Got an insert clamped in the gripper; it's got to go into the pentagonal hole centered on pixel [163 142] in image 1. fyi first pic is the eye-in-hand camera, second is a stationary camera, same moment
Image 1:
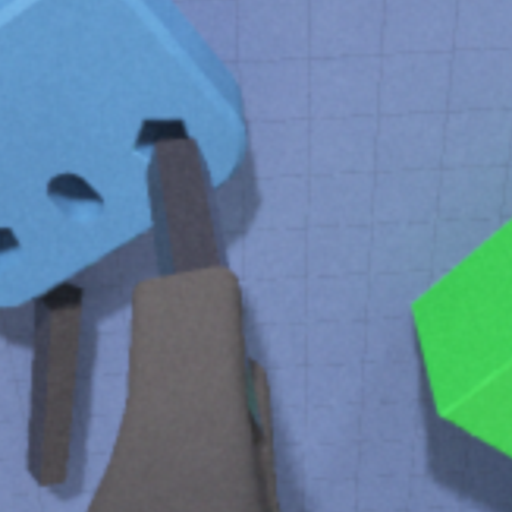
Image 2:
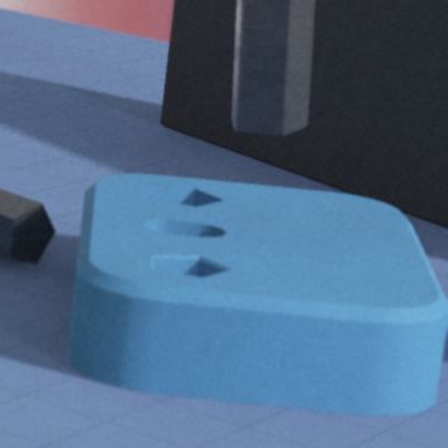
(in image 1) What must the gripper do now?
Swing the insert's tail end 5° left, pivoting on its tip. Twist it 2° clockwise, as seen from its tail end. Move the insert 2 mm left and 10 mm farther from the camera. Then push it straight in.

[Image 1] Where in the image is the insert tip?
[176, 162]

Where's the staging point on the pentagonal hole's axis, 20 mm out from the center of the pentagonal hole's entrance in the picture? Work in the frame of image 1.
[163, 223]

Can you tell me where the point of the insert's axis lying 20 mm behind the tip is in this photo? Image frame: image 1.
[193, 260]

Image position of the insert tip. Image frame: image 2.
[266, 125]

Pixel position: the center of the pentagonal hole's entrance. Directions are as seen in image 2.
[187, 265]

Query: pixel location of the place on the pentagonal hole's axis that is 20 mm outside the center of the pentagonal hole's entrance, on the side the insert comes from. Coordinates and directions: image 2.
[207, 98]

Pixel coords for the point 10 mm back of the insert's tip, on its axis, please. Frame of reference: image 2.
[271, 37]

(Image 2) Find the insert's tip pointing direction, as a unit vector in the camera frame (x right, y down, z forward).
[0.00, 0.93, 0.36]

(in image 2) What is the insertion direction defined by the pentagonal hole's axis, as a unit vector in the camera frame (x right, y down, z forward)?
[-0.08, 0.95, 0.31]

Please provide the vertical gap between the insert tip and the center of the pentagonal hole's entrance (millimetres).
19 mm

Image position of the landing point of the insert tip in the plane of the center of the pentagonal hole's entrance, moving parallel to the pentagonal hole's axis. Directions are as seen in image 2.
[245, 287]

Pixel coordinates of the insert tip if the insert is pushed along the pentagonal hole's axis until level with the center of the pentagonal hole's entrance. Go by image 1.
[175, 88]

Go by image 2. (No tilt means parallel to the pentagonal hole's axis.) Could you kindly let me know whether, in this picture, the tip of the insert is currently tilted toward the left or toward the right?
The tip is tilted toward the right.

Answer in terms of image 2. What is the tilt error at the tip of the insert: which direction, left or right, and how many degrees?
Right, 4°
